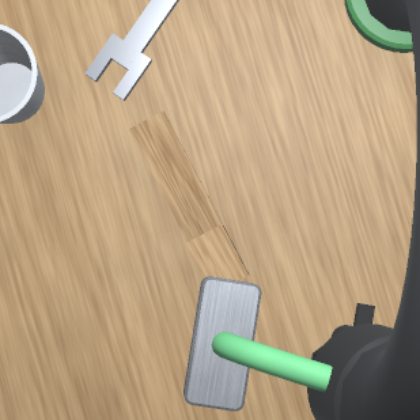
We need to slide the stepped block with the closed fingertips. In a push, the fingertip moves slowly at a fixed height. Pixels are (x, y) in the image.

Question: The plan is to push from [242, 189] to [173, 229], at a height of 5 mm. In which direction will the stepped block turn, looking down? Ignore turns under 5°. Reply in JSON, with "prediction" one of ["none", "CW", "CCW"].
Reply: {"prediction": "CCW"}
